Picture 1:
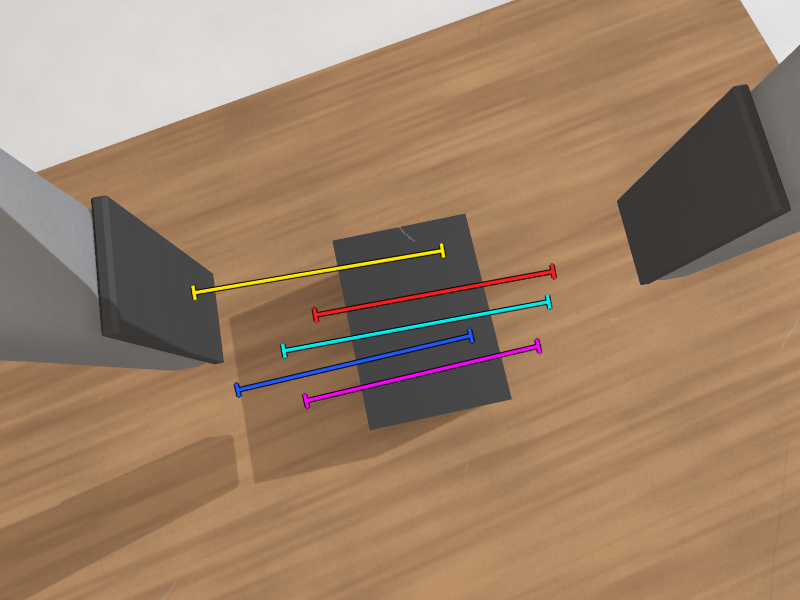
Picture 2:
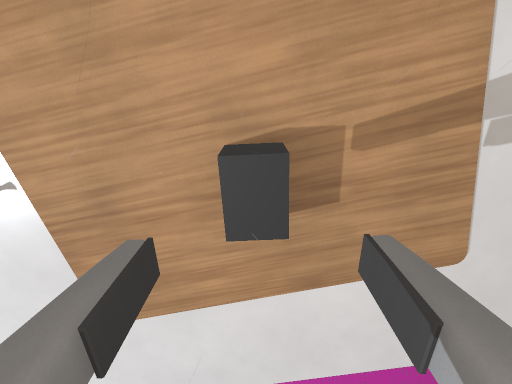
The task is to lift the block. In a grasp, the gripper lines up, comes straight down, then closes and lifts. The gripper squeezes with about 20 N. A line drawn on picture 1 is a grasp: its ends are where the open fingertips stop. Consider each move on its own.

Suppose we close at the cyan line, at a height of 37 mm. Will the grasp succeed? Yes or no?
No

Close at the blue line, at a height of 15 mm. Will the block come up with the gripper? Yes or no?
No

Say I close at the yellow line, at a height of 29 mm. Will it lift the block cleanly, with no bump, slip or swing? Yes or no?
No
